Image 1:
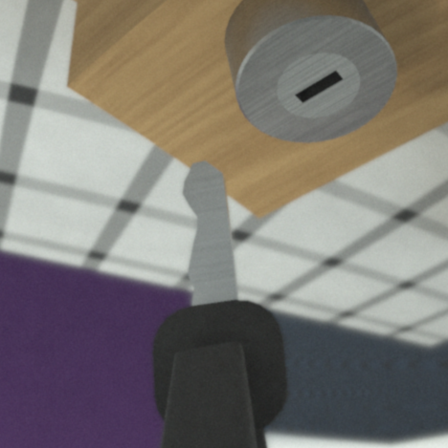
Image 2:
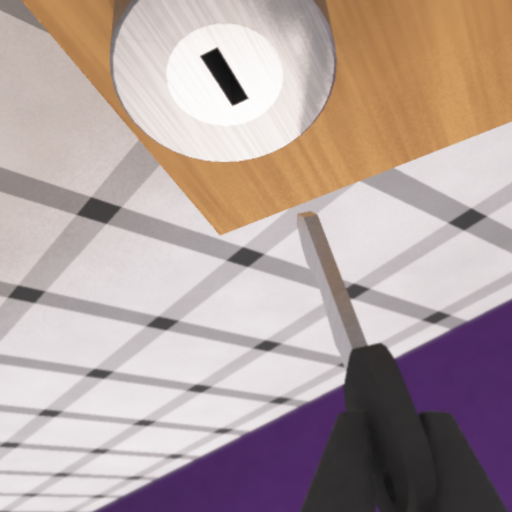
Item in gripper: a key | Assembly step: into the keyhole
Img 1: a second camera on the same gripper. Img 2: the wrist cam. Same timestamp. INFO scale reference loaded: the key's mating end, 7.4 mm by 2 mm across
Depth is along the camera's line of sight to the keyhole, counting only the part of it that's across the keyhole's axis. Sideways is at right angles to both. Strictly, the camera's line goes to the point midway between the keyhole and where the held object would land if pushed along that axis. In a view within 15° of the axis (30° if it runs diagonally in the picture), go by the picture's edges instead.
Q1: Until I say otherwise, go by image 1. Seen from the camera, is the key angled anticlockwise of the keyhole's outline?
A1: No
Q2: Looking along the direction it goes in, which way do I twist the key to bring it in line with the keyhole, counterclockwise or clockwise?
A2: Twist it 25° counterclockwise.
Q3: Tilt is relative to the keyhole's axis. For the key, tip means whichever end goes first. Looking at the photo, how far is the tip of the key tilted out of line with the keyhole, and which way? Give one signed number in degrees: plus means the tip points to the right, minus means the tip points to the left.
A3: 2°
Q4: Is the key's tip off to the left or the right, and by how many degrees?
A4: The right, 2°
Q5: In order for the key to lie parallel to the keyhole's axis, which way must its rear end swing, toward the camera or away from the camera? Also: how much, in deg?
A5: Toward, 10°
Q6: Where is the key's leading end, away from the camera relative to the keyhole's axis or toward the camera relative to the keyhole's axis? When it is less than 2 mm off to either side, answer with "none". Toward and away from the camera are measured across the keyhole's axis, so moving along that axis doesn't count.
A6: Away
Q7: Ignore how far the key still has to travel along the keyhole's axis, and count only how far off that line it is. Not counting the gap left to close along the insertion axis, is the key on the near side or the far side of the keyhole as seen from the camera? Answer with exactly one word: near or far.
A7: far
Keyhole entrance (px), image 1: (318, 86)
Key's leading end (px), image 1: (200, 164)
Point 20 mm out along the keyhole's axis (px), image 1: (352, 186)
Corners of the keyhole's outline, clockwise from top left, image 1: (294, 94), (335, 69), (343, 79), (302, 103)
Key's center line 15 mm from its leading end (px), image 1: (209, 246)
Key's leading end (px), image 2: (303, 217)
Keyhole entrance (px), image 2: (225, 77)
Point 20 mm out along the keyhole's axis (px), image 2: (232, 204)
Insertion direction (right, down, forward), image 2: [-0.08, -0.85, 0.53]
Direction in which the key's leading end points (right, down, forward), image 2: [-0.25, -0.84, 0.48]
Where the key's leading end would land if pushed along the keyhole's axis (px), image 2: (302, 207)
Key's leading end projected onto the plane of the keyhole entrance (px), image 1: (199, 156)
